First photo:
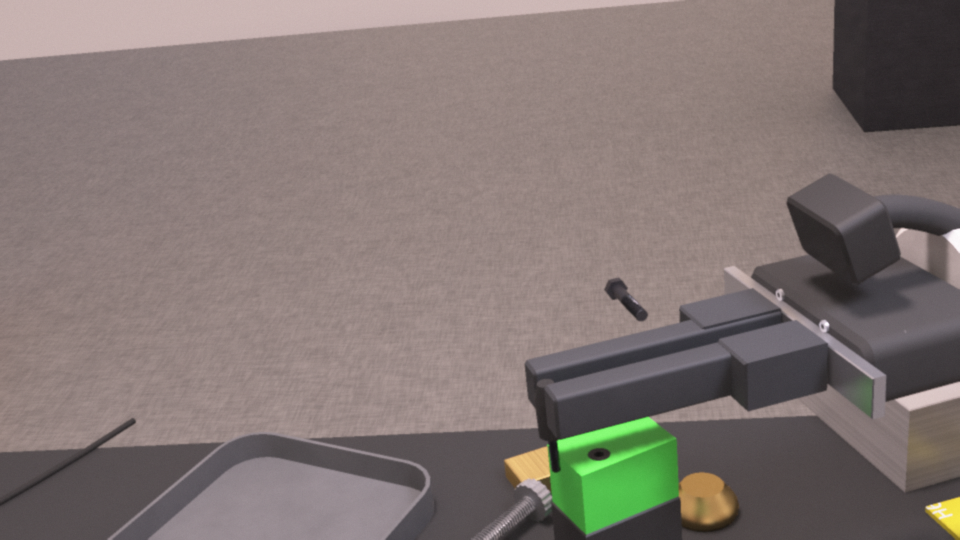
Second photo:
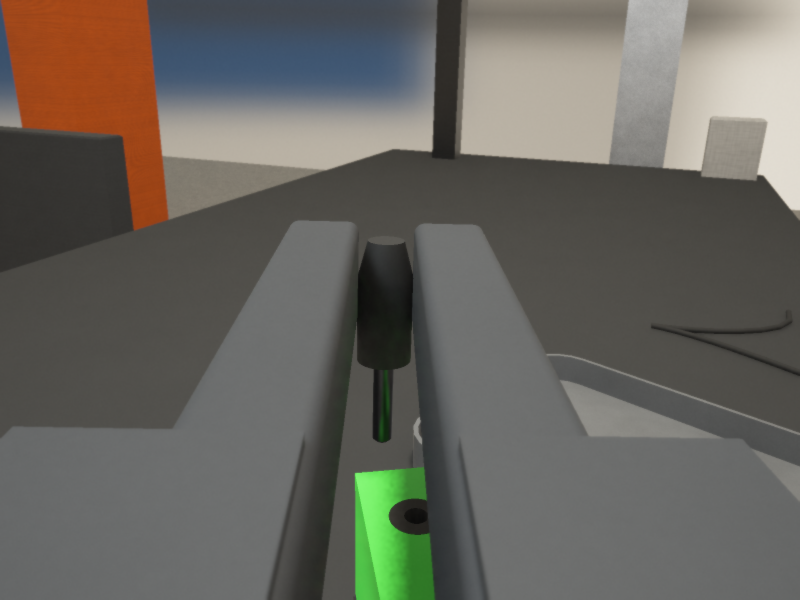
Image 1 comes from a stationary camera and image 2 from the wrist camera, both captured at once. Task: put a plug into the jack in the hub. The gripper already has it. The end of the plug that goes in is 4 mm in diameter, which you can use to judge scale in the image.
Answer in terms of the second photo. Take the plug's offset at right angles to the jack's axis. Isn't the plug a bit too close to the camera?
No
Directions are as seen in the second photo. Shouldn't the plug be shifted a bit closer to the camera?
Yes
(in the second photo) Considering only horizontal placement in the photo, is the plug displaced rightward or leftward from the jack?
It's displaced leftward.
